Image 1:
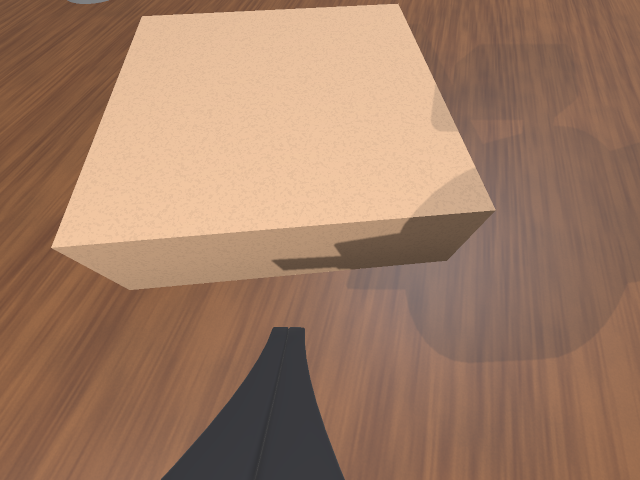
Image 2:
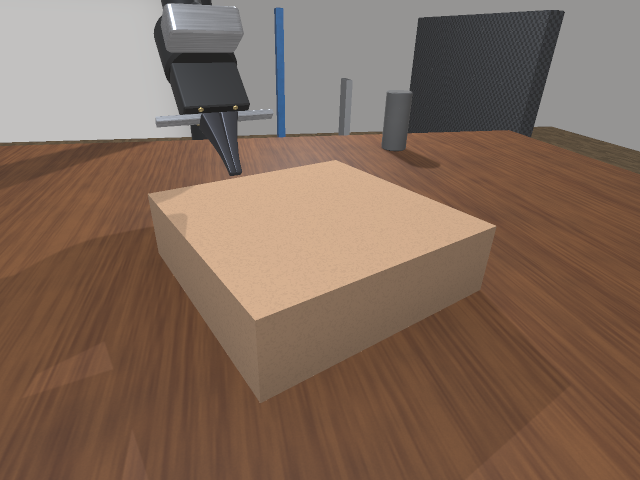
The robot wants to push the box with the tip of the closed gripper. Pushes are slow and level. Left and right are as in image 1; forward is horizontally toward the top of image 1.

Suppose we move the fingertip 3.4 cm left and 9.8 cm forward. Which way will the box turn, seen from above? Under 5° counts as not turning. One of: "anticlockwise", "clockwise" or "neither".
clockwise
